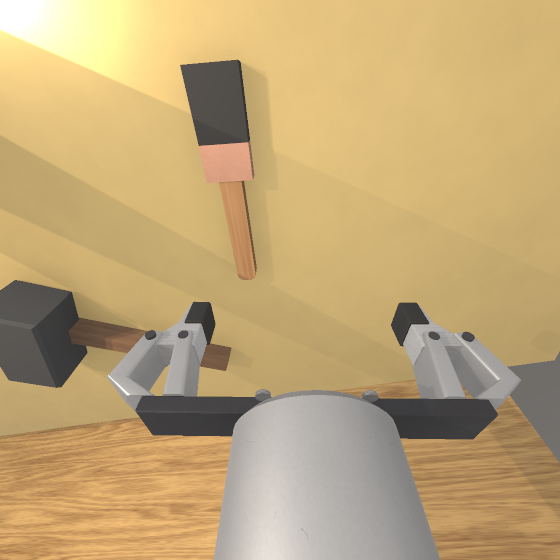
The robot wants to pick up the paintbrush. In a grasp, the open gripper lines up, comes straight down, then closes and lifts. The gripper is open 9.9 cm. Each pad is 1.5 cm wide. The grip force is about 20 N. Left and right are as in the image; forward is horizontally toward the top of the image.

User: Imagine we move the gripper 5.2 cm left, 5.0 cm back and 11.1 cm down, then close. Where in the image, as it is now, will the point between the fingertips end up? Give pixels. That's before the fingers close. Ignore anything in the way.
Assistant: (243, 272)

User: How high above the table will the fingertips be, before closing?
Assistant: 0.5 cm

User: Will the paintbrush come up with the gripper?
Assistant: Yes

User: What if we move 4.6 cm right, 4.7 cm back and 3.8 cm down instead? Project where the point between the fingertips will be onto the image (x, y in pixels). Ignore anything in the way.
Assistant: (356, 323)

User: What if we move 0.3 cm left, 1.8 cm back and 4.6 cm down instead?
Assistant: (293, 287)

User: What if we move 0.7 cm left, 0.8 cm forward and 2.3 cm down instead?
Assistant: (289, 277)

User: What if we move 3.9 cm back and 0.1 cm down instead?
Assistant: (299, 356)
